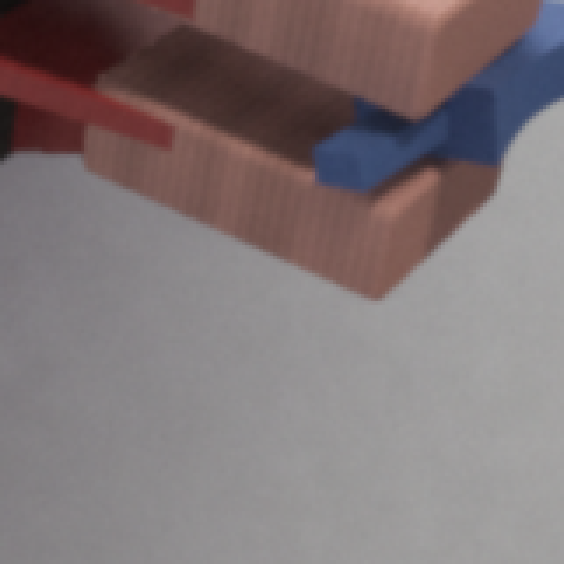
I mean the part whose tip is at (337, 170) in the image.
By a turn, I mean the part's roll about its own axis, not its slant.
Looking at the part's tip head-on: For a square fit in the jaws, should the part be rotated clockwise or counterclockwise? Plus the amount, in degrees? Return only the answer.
Clockwise, 17°
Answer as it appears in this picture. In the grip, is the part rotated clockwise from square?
No
